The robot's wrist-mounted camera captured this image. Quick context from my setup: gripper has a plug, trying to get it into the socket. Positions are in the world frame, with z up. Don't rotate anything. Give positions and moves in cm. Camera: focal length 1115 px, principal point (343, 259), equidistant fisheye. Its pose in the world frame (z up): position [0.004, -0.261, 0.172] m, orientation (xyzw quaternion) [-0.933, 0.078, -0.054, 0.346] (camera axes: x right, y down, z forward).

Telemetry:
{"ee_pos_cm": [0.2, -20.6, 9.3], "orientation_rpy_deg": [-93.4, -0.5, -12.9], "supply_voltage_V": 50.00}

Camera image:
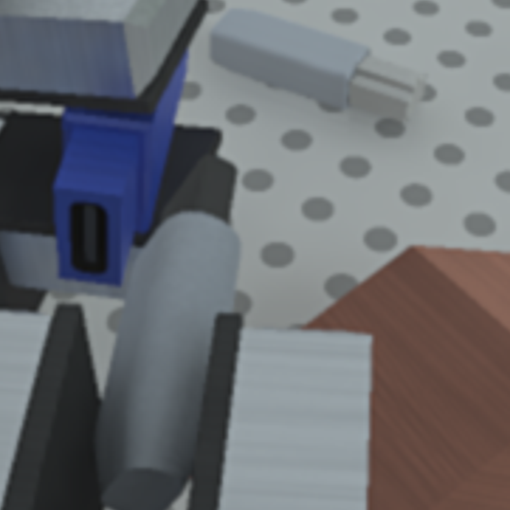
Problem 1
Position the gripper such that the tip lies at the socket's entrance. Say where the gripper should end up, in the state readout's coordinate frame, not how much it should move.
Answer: [-1.0, -20.1, 8.3]
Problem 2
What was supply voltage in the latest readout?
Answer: 50.00 V
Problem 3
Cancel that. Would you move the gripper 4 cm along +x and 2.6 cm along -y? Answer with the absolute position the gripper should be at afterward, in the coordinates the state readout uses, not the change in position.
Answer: [4.2, -23.2, 9.3]
